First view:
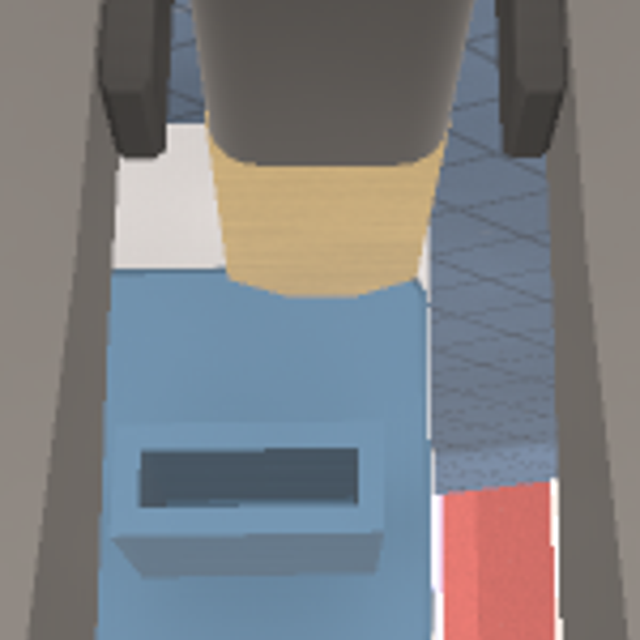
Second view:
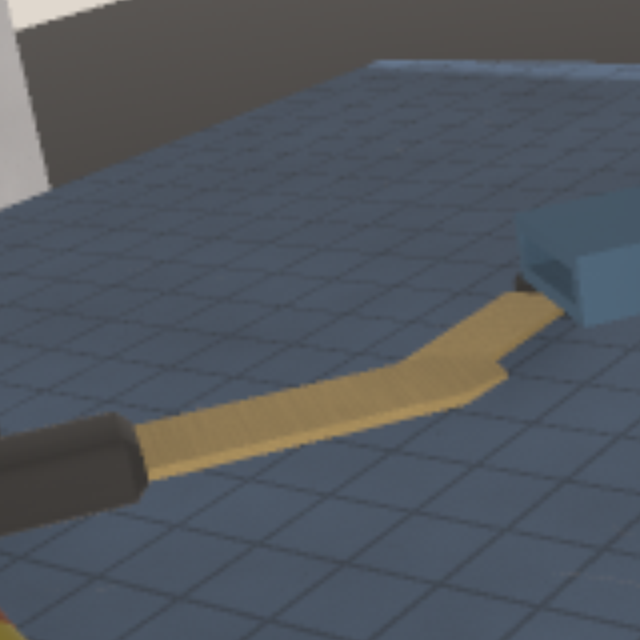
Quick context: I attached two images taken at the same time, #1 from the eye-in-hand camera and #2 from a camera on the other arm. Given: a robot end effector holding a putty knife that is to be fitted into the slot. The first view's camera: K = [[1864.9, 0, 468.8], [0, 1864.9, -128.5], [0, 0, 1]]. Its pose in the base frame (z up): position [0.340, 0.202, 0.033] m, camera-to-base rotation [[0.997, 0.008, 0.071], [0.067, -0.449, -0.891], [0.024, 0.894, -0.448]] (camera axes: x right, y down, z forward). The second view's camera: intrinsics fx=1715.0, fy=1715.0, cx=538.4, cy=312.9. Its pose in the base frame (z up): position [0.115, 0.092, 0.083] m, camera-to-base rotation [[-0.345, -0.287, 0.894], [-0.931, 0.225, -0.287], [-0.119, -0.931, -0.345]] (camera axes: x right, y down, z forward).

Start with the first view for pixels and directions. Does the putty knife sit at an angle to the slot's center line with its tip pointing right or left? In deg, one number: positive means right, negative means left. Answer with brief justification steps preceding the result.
Tip at [322, 291]
50 mm back along its center line: [328, 117]
If it were straight, that would be at [319, 113]
The difference has a component of 8.5 px right
At about 14.35 px/mm, that's 8.5 / 14.35 = 0.6 mm
Its rear end leans asin(0.6 / 50) = 1° that way, so its tip points left
=> -1
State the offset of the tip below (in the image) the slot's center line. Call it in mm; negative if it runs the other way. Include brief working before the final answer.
Tip at [322, 291], slot at [249, 477]
Gap along the axis ≈ 7.1 mm
Pushed straight in, it lands at [322, 309]
Its miss has a component of 169.4 px up in the image
Scale that way ≈ 10.71 px/mm
Offset = 169.4 / 10.71 = 15.8 mm
=> -15.8
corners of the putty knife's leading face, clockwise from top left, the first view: [285, 286], [359, 286], [358, 295], [284, 295]
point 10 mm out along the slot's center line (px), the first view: [244, 459]
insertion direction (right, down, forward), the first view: [-0.07, 0.45, 0.89]
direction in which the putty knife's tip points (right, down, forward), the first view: [-0.08, 0.44, 0.89]
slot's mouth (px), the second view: [547, 268]
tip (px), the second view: [499, 367]
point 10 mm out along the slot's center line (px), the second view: [481, 283]
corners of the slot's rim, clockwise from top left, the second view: [521, 233], [571, 270], [576, 305], [525, 266]
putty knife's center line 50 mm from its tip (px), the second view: [159, 448]
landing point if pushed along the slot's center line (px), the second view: [544, 356]
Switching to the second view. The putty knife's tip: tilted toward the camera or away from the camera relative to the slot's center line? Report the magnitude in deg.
0°
